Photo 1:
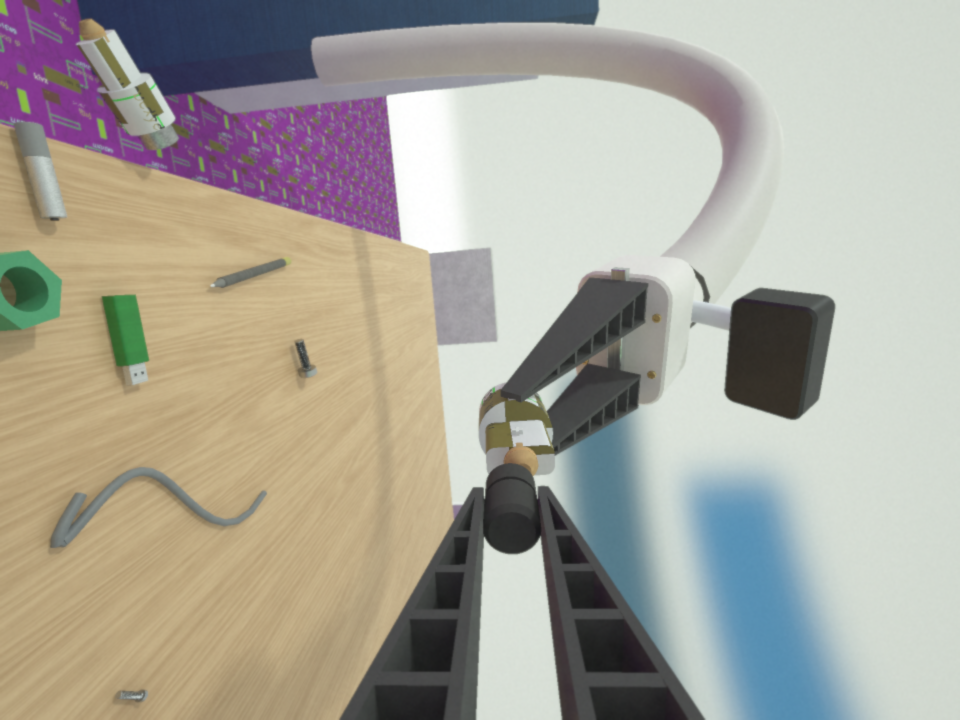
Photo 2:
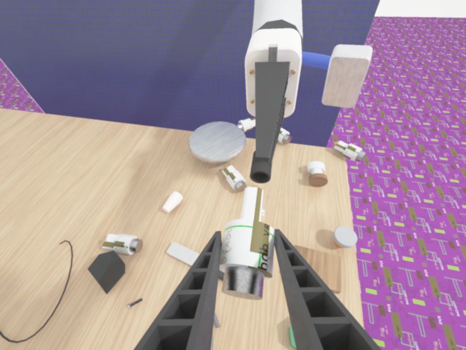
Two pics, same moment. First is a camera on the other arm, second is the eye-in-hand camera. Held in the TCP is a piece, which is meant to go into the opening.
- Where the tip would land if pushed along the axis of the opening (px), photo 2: (257, 173)
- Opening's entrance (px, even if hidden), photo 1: (510, 485)
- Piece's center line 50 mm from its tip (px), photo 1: (512, 416)
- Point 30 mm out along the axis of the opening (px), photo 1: (508, 443)

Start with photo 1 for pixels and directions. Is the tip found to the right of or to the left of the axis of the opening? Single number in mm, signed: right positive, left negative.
4.1

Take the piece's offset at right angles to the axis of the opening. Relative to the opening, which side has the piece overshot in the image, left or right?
Right

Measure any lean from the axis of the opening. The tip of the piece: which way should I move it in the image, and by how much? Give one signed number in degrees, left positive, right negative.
2°

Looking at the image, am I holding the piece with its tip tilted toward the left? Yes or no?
No
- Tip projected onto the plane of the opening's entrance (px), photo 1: (524, 491)
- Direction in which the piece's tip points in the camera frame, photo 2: [0.16, -0.80, 0.58]

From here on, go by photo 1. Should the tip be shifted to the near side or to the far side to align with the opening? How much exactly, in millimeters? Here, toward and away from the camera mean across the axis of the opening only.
Near side, 2.4 mm
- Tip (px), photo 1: (522, 471)
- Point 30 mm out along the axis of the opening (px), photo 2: (255, 214)
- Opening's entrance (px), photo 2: (260, 177)
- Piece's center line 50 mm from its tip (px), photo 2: (245, 263)
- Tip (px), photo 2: (255, 187)
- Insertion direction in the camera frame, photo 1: [-0.04, 0.25, -0.97]
